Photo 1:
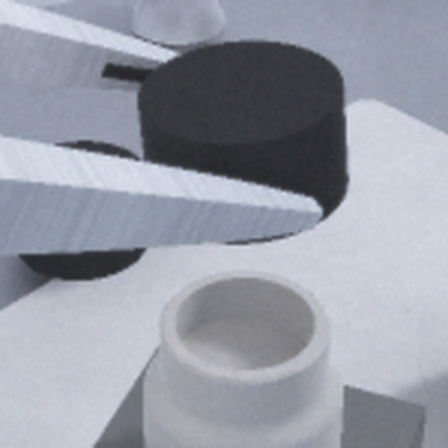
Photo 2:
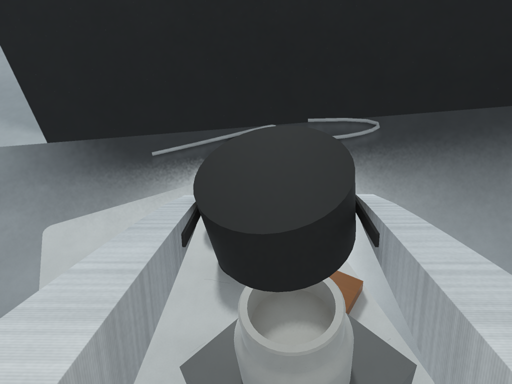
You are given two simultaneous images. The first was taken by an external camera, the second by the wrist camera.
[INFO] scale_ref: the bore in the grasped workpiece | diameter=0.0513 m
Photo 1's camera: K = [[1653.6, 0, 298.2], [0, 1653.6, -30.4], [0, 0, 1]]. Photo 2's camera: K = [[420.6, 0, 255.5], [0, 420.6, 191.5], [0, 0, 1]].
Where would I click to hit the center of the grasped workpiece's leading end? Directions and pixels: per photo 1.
x=248, y=186
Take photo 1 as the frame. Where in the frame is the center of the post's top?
x=245, y=322
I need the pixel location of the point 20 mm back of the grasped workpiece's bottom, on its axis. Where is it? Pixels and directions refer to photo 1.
x=243, y=124
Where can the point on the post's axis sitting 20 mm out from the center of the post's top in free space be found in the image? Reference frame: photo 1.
x=246, y=267
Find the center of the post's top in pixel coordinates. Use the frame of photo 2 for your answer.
x=290, y=304
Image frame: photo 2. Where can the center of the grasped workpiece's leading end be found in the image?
x=283, y=231
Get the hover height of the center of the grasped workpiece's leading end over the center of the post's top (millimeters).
47
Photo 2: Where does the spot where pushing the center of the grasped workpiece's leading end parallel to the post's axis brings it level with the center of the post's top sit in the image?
x=288, y=303
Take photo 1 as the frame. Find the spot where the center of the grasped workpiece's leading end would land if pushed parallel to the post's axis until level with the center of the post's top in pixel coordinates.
x=245, y=319
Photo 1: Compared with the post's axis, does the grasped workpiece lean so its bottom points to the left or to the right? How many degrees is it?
5 deg right
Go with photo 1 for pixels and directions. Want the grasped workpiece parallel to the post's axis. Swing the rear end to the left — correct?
No
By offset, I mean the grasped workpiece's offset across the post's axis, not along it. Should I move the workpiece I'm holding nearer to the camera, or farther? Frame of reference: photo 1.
I should move it nearer.
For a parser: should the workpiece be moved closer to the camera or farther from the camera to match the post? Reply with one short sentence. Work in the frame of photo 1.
It should be moved closer to the camera.
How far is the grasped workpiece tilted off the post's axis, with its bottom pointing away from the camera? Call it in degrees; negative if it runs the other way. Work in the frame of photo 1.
-2
